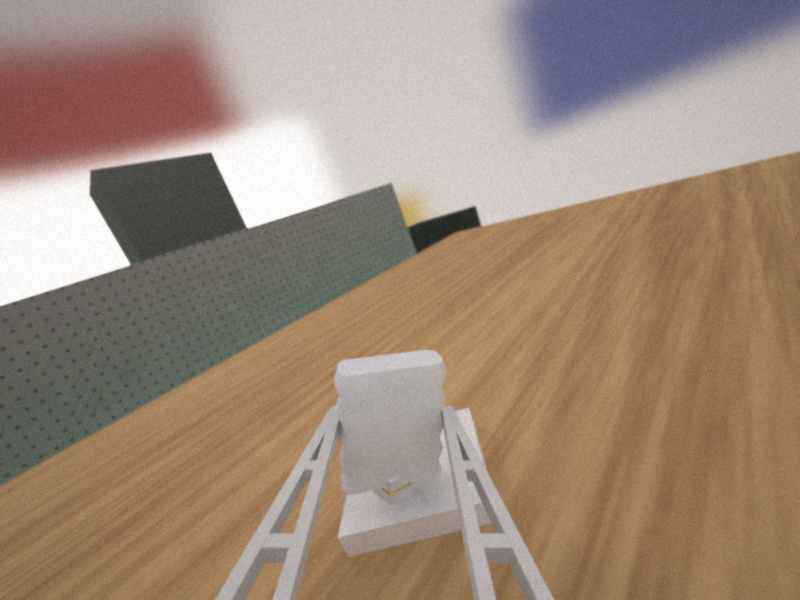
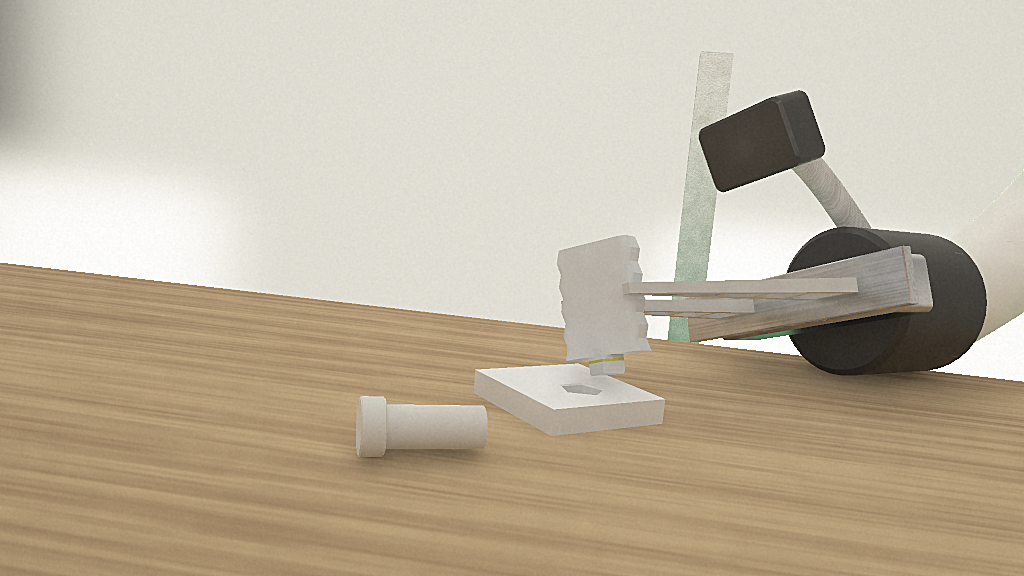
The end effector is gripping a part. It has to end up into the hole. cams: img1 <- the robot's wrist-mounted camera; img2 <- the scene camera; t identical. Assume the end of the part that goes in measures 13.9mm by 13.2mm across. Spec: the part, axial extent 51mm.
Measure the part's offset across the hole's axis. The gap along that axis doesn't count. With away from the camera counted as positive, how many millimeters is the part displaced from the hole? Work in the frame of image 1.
-13 mm

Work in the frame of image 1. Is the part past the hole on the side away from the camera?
No

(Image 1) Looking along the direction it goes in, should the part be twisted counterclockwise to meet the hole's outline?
No.

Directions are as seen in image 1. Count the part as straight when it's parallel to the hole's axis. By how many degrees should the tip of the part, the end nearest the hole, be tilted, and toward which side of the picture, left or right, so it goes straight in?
18.2° to the right

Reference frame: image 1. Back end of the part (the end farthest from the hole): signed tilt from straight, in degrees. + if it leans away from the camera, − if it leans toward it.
-8.2°

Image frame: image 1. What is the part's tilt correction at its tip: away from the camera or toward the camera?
The tip needs 8.2° toward the camera.

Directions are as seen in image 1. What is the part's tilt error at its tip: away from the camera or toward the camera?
The tip is off by 8.2° away from the camera.
